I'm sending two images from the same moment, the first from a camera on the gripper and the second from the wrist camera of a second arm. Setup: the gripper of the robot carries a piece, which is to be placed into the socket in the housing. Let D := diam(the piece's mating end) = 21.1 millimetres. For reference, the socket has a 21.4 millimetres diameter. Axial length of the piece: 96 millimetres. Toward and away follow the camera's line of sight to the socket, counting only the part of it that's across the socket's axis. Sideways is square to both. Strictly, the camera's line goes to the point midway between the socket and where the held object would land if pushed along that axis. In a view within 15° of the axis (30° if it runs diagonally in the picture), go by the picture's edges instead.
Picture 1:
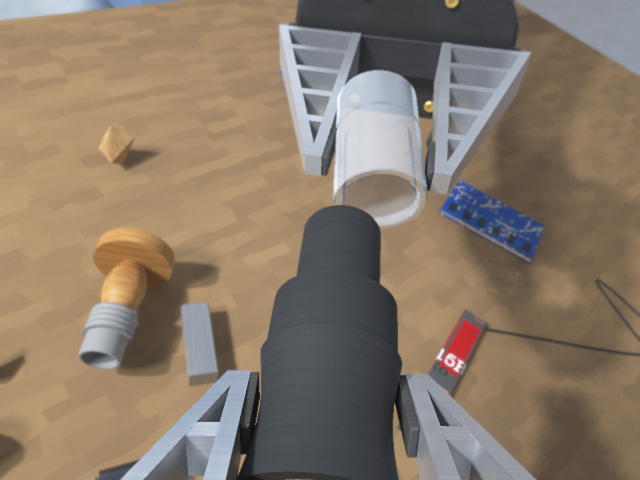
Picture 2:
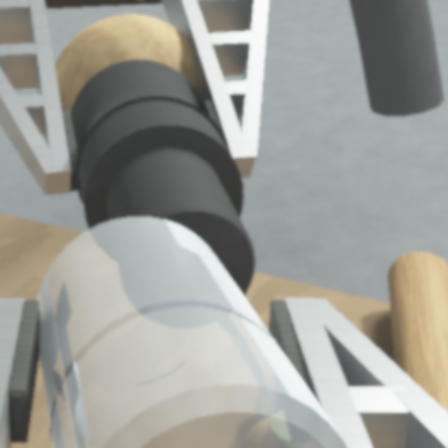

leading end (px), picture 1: [342, 231]
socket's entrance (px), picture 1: [380, 201]
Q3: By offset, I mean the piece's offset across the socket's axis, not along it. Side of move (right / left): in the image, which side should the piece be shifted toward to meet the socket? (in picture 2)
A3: Left
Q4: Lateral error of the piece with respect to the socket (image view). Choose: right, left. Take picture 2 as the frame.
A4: Right
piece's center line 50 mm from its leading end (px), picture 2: [146, 152]
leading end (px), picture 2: [189, 271]
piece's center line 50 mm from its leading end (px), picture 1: [326, 407]
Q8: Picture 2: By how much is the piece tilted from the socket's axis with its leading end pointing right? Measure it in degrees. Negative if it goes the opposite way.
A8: -5
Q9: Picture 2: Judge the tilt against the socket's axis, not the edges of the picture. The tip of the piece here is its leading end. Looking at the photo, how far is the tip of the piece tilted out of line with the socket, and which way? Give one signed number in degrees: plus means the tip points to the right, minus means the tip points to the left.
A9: -5°
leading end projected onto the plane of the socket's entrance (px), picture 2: [208, 303]
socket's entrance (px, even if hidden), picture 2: [133, 309]
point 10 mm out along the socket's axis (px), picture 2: [121, 279]
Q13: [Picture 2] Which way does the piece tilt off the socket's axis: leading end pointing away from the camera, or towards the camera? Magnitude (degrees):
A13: away, 4 degrees
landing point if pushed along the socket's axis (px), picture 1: [343, 200]
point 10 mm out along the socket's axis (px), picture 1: [381, 229]
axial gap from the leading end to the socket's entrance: 11.3 mm
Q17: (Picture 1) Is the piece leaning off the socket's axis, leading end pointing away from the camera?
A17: yes
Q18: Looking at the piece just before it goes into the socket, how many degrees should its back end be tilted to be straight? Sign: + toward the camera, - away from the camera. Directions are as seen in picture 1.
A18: -6°
